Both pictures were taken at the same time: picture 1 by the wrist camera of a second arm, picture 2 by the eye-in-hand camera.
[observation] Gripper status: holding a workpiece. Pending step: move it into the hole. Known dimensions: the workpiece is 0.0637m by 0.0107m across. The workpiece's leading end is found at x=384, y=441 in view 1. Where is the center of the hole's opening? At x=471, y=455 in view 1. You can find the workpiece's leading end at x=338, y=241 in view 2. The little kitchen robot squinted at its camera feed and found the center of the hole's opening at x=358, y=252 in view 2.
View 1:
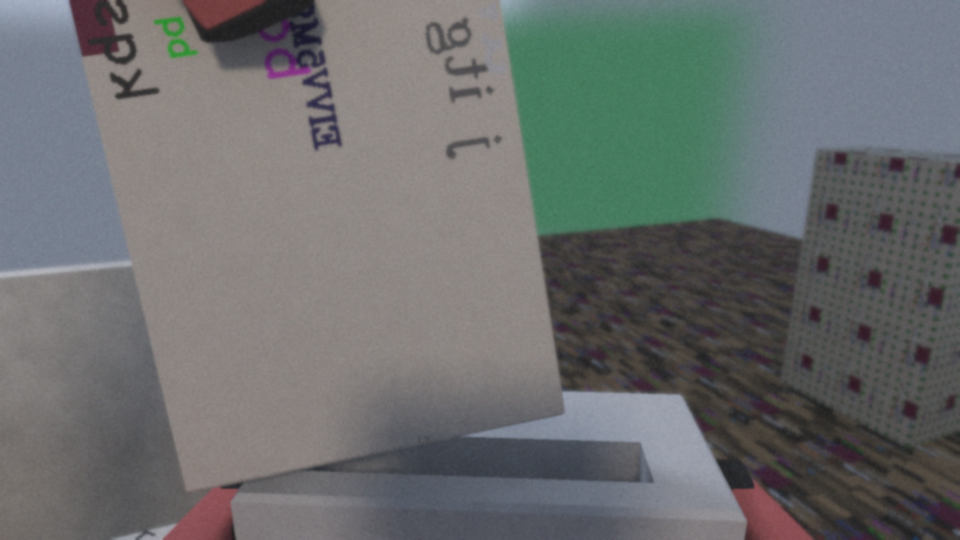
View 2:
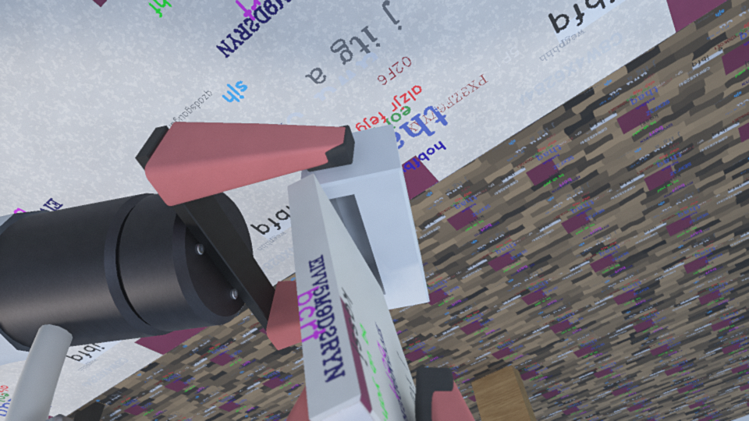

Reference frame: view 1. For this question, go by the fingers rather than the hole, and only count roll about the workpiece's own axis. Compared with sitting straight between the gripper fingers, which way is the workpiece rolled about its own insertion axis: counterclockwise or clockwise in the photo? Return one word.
counterclockwise

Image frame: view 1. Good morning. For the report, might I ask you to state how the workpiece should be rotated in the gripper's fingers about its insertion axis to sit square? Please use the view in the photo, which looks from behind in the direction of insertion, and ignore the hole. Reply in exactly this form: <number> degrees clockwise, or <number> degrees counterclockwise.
24 degrees clockwise

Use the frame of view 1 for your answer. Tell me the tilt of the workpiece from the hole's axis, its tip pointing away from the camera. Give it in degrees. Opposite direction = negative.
-12

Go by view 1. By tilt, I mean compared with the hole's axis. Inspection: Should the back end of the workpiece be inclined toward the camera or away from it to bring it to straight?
The back end should be inclined 12° toward the camera.

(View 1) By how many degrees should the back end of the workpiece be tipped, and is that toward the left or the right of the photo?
9°, toward the right.

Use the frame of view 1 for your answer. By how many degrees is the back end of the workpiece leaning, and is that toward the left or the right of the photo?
9°, toward the left.

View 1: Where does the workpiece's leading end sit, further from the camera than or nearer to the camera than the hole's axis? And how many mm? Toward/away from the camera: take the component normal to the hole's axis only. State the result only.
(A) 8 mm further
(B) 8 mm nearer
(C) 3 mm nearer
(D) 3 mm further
C

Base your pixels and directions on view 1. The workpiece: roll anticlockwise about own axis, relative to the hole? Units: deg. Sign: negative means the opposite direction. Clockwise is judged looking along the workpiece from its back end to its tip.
10

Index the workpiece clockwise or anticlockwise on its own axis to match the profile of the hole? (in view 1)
clockwise
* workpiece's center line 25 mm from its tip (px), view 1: x=357, y=304
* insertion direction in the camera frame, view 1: [0.00, 0.95, 0.30]
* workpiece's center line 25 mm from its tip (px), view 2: x=347, y=279
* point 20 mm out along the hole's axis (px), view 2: x=360, y=289
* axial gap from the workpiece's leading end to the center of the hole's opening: 6 mm
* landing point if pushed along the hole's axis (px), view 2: x=338, y=230
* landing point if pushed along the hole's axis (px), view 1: x=385, y=469
